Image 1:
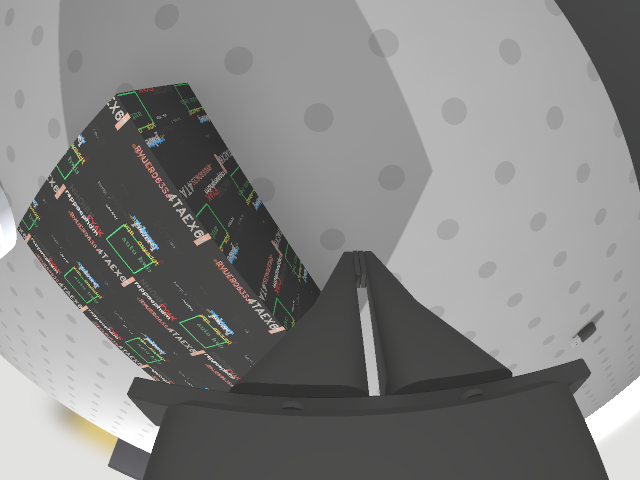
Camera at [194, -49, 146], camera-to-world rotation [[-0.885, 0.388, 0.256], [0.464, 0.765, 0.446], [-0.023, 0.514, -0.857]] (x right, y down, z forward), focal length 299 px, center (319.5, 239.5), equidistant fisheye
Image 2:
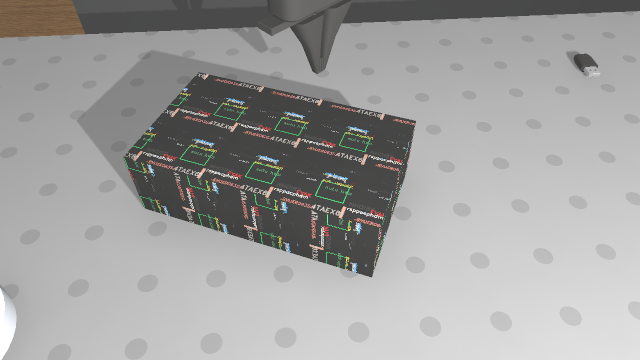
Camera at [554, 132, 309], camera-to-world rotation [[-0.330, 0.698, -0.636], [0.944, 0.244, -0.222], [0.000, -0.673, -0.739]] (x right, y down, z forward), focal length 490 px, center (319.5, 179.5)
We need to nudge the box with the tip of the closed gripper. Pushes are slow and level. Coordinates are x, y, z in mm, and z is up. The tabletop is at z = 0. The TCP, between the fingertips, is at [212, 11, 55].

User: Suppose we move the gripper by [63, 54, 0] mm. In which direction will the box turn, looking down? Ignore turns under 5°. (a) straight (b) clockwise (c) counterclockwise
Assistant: b

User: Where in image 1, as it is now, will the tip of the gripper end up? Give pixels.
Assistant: [289, 373]

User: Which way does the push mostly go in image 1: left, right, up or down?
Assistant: down

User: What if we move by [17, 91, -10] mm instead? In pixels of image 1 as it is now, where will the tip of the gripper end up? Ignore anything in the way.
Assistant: [389, 368]

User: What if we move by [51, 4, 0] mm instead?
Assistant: [250, 307]

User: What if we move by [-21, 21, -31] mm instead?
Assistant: [408, 236]
